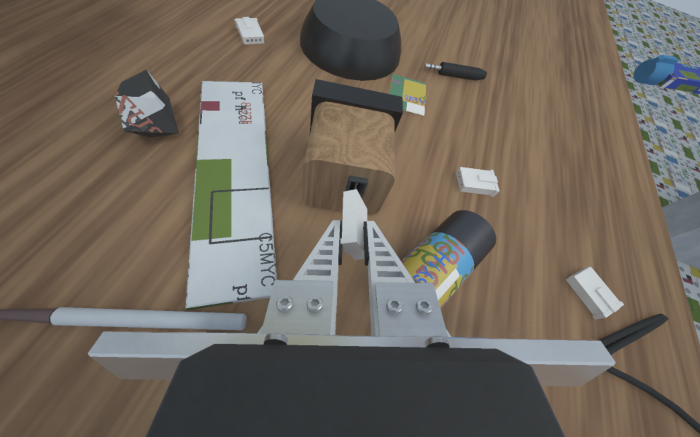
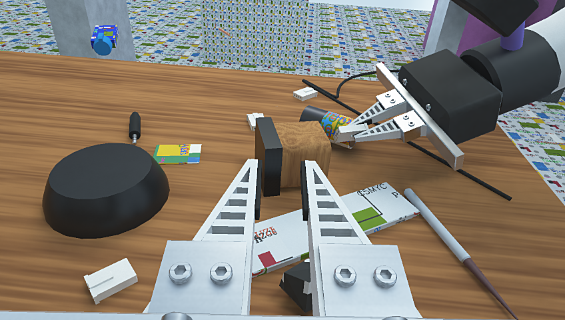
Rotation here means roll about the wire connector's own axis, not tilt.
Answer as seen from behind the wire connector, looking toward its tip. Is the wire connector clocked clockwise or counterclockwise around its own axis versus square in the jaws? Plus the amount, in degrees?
Counterclockwise, 20°

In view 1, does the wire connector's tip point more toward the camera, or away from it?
Away

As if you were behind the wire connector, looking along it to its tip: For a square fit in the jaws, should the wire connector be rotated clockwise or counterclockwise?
Clockwise
